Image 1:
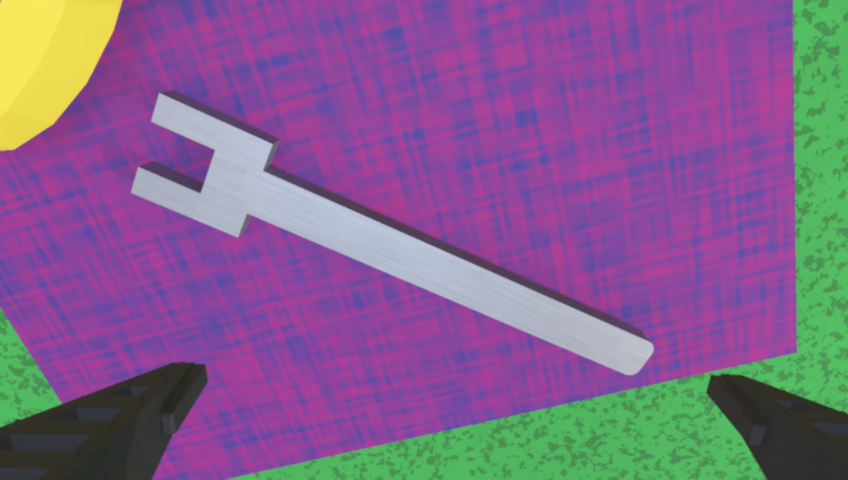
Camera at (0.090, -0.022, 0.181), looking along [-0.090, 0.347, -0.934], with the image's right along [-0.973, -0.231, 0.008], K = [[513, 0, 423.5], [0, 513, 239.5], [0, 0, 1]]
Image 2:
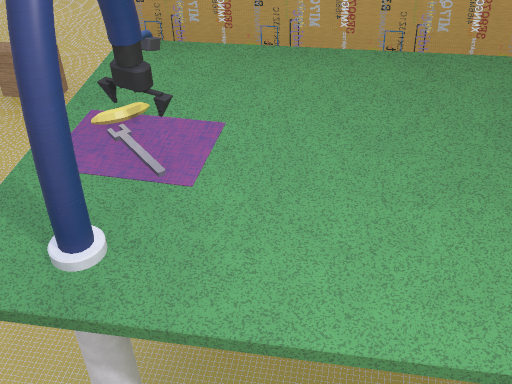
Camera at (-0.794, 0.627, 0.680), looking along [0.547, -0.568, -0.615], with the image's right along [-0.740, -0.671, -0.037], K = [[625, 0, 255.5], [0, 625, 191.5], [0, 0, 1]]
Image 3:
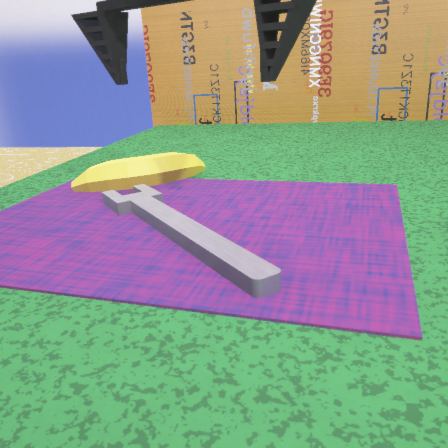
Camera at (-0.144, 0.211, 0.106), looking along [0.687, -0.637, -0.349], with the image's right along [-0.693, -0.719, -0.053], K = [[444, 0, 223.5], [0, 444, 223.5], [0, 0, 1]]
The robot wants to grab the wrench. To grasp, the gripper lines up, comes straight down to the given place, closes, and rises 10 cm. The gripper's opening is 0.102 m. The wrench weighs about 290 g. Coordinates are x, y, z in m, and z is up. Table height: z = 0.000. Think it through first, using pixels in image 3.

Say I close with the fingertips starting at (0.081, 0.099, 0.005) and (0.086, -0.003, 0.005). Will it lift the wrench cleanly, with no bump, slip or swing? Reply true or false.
Open fingertips: (105, 246) and (223, 202)
Their height above the table: 0.005 m
Way in: clear.
The fingers overlap it by 0.004 m from their tips.
Width at the pads: 0.017 m
Once gripped, the pads press on it about 15° from head-on.
Weight: about 290 g
Center of mass: (170, 222), 0.001 m horizontally from the middle of where it's gripped
The pads can hold that.
Answer: true
